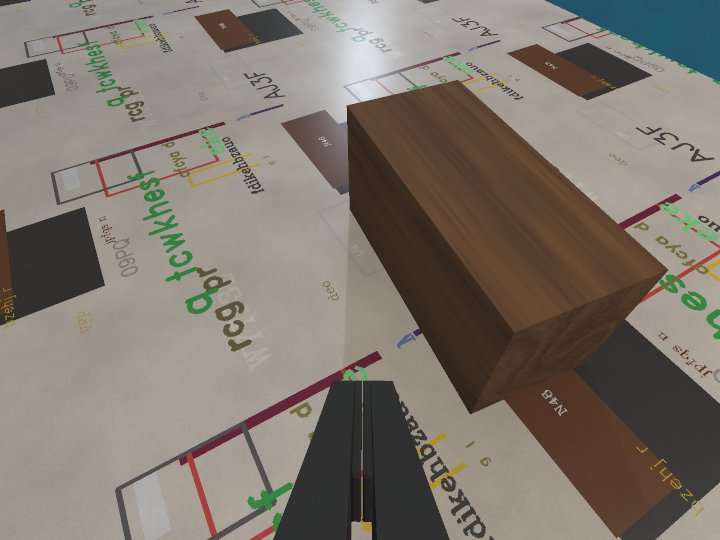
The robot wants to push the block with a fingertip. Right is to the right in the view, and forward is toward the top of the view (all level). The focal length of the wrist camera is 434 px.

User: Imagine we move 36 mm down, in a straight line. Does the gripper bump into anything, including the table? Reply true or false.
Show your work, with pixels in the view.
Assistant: Path of the gripper's tip: (362, 398) to (362, 439)
Height above the table: 54 mm to 18 mm
Nothing is in the way.
Answer: false
